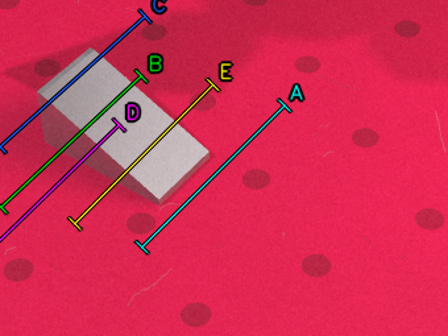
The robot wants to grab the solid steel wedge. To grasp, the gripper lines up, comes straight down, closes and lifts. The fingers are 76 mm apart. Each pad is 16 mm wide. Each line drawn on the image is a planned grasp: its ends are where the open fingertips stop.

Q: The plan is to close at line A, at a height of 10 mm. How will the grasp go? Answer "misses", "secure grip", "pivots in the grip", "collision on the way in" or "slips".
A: misses
